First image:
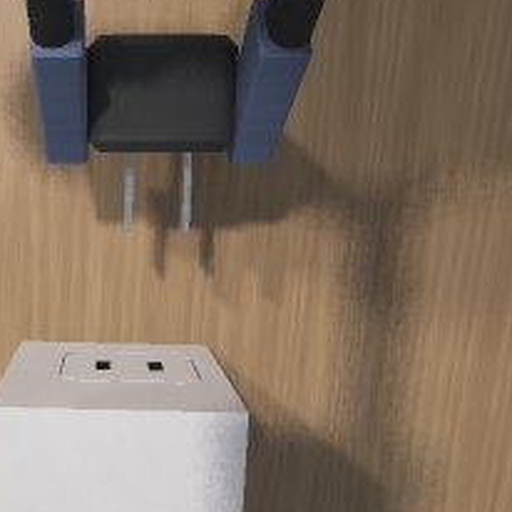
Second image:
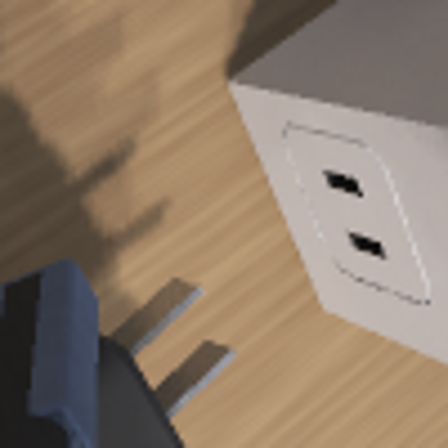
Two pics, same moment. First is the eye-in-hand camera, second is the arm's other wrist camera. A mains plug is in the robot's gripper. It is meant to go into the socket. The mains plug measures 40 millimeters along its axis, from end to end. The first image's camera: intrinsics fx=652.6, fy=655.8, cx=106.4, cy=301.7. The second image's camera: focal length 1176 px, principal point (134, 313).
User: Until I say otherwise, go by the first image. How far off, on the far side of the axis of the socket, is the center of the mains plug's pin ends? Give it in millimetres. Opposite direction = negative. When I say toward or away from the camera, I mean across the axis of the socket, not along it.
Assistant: -4
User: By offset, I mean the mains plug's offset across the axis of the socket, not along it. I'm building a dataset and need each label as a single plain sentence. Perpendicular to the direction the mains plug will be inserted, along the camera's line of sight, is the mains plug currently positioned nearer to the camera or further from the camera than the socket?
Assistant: It is positioned nearer to the camera.
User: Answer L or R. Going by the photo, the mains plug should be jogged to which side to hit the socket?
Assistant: L
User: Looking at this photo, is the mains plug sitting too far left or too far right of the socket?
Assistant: It's sitting too far right.
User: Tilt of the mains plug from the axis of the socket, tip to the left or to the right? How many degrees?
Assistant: right, 1°
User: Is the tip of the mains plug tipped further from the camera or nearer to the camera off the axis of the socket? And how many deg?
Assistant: further, 6°
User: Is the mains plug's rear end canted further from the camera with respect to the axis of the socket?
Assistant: no
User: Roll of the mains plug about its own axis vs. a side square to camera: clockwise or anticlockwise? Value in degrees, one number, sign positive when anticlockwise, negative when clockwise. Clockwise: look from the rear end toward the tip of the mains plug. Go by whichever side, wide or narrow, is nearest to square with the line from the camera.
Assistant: +4
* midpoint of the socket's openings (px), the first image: (129, 365)
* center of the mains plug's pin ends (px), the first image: (156, 230)
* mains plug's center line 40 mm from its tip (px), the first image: (160, 41)
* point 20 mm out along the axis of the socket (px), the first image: (131, 283)
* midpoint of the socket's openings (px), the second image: (354, 214)
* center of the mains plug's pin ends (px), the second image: (206, 315)
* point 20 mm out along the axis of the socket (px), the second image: (265, 285)
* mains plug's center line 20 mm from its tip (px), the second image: (113, 402)
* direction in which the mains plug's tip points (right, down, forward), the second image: [0.70, -0.63, 0.33]
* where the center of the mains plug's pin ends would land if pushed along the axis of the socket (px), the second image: (361, 194)
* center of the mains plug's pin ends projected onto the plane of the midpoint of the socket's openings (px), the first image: (150, 370)
